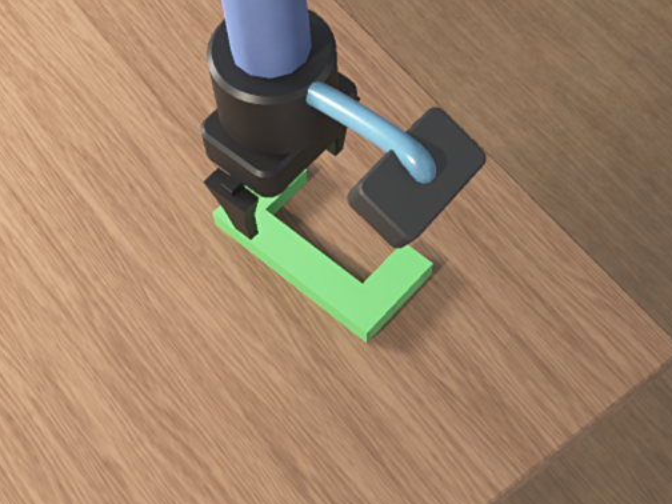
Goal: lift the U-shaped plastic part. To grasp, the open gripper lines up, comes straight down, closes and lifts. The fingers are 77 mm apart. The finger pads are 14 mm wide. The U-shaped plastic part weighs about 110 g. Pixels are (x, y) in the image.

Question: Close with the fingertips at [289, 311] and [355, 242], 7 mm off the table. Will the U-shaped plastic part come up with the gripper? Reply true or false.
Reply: true
